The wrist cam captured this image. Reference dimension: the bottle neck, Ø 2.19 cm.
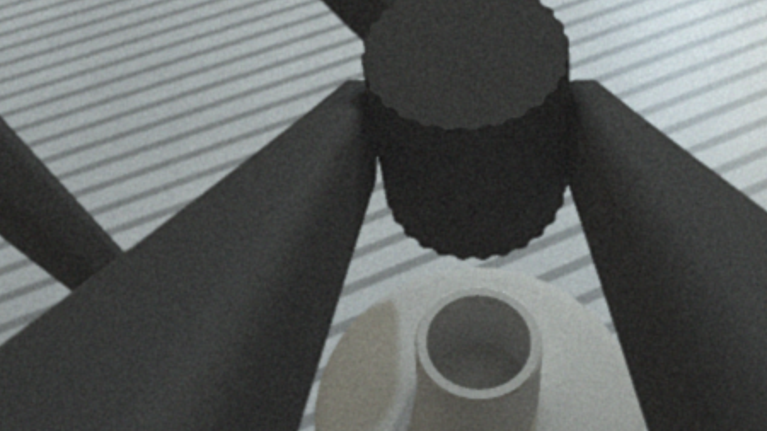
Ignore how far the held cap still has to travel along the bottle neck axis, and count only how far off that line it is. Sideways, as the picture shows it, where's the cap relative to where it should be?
Too far left

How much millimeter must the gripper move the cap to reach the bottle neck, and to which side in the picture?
0.6 mm to the right

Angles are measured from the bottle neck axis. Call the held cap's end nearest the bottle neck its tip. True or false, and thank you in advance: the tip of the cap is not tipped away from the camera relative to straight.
False

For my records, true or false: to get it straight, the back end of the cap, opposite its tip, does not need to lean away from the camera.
False

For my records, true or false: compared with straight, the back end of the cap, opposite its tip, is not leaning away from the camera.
True

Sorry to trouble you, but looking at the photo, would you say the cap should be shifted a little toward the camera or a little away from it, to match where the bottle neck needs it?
toward

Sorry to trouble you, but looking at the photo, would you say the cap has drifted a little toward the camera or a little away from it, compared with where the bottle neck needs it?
away

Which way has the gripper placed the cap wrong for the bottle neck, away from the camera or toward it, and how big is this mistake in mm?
Away from the camera, 2.1 mm.

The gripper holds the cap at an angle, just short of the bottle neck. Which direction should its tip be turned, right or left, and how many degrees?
Left, 2.9 degrees

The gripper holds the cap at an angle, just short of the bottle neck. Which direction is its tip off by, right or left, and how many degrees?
Right, 2.9 degrees
